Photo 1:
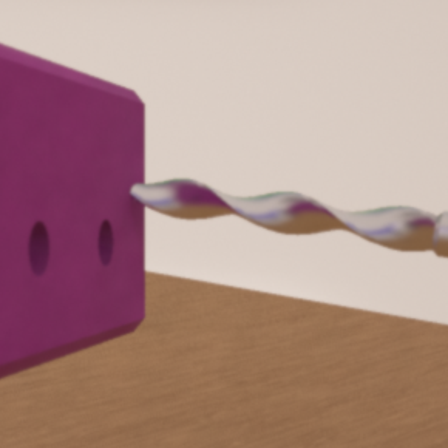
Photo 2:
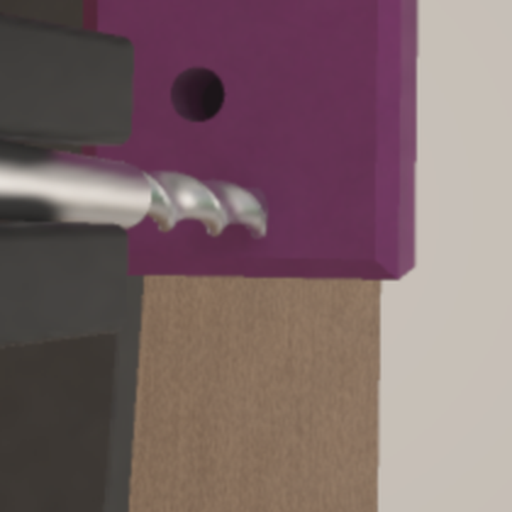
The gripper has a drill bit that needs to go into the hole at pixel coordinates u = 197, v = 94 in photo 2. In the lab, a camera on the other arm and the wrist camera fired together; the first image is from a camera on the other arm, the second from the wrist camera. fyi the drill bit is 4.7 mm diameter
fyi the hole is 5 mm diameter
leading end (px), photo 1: (137, 192)
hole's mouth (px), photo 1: (105, 243)
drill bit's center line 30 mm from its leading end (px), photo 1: (411, 229)
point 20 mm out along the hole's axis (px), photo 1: (298, 245)
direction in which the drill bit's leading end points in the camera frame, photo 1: [-0.87, -0.14, 0.47]
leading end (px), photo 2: (256, 213)
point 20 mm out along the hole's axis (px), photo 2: (146, 82)
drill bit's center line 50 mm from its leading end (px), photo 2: (15, 181)
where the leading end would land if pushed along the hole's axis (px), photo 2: (257, 213)
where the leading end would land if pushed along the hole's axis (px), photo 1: (135, 192)
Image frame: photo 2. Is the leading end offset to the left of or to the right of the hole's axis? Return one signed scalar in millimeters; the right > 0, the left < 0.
5.5
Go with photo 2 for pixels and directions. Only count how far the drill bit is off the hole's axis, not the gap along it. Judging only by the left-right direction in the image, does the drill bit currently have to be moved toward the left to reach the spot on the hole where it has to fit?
Yes
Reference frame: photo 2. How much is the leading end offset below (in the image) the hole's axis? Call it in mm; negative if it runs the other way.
10.7
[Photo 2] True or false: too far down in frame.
True
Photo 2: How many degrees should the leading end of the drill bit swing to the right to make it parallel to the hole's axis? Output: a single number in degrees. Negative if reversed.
-8
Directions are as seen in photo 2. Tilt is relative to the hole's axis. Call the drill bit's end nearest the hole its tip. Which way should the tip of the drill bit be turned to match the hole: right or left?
Left
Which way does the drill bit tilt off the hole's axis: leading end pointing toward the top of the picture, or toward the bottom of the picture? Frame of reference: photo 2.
down
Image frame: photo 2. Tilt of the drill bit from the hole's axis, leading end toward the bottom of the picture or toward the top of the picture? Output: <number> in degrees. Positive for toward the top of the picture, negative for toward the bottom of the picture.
-4
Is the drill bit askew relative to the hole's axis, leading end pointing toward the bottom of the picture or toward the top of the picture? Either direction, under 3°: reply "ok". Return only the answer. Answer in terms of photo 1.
up
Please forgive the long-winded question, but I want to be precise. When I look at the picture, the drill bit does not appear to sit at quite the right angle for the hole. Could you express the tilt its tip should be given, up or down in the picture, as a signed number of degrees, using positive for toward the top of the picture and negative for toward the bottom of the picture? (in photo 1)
-8°
